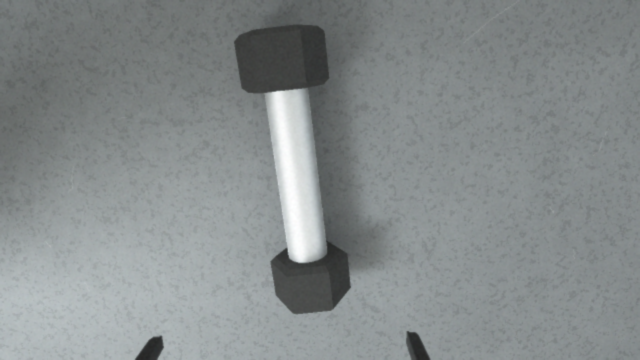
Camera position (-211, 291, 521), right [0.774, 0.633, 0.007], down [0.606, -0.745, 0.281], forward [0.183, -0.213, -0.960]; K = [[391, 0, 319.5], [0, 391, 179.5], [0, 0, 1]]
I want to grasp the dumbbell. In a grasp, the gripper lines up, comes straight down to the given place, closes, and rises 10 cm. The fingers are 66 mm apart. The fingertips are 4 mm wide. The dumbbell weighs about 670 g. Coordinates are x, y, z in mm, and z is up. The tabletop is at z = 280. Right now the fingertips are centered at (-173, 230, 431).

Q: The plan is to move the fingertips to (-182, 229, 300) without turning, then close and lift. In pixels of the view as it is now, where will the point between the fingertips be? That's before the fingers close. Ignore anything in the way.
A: (289, 183)

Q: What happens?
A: It's held firmly, and lifts cleanly.
